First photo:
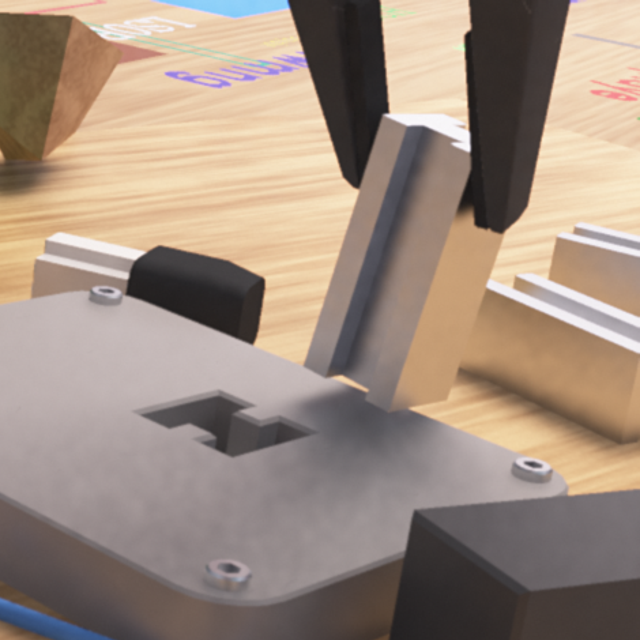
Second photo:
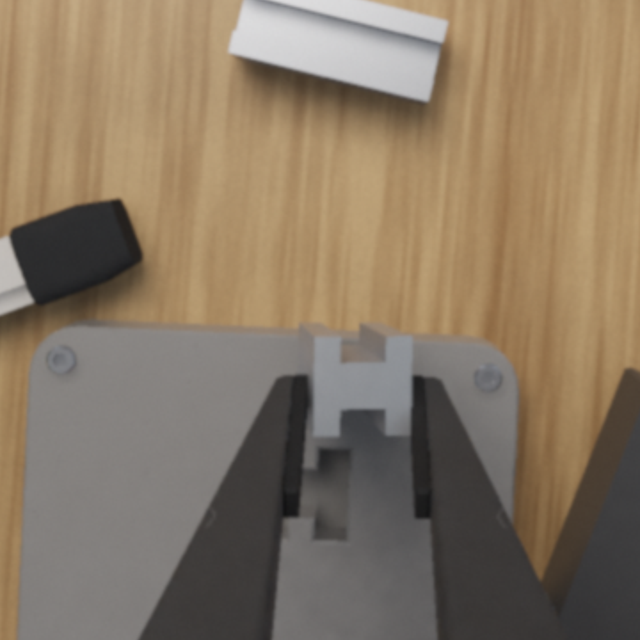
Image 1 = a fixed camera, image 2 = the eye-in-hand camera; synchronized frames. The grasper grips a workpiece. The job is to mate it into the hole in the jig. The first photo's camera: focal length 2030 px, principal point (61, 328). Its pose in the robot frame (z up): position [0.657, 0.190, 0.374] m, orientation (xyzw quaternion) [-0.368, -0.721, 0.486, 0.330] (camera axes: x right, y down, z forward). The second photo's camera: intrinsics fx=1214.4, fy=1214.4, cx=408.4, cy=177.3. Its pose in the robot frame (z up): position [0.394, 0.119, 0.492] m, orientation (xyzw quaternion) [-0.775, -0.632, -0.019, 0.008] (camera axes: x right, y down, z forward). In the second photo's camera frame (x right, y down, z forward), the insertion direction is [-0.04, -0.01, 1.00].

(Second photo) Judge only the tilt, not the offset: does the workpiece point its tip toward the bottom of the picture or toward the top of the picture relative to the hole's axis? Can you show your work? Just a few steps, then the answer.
Tip at (339, 364)
30 mm back along its center line: (360, 383)
If it were straight, that would be at (335, 399)
The difference has a component of 15.6 px toward the top of the picture
At about 7.16 px/mm, that's 15.6 / 7.16 = 2.2 mm
Its tail end leans asin(2.2 / 30) = 4° that way, so its tip points toward the bottom of the picture
Answer: down
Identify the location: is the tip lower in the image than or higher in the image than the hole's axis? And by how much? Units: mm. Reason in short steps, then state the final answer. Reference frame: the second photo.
Tip at (339, 364), hole at (302, 494)
Gap along the axis ≈ 2.9 mm
Pushed straight in, it lands at (339, 361)
Its miss has a component of 133.3 px toward the top of the picture
Scale that way ≈ 6.0 px/mm
Offset = 133.3 / 6.0 = 22.2 mm
Answer: higher, 22.2 mm
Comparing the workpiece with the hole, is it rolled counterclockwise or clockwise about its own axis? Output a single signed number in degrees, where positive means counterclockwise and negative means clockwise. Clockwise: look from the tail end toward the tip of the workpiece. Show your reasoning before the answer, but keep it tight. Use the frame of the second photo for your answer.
Across its tip, its midline runs from (339, 405) to (339, 322)
Matched to the hole, that would run from (337, 405) to (341, 322)
So it's rolled about 2° counterclockwise
Answer: 2
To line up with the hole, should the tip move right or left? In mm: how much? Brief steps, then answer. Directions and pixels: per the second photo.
Tip at (339, 364), hole at (302, 494)
Gap along the axis ≈ 2.9 mm
Pushed straight in, it lands at (339, 361)
Its miss has a component of 37.4 px right
Scale that way ≈ 6.03 px/mm
Offset = 37.4 / 6.03 = 6.2 mm
Answer: left, 6.2 mm
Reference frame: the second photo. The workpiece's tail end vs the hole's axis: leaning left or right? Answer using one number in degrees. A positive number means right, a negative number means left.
7
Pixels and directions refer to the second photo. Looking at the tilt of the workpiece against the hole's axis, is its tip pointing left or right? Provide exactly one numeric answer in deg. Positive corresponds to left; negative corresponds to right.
7
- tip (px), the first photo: (375, 383)
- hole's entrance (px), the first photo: (225, 421)
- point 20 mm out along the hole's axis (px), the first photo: (249, 263)
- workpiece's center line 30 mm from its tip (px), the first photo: (449, 159)
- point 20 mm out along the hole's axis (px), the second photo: (296, 531)
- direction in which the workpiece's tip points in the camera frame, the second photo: [-0.15, 0.06, 0.99]
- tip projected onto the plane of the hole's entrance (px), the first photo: (371, 404)
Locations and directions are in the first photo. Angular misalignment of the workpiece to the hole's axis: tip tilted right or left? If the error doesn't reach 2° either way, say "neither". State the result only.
left
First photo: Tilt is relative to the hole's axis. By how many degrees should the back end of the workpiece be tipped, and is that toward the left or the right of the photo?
8°, toward the left.
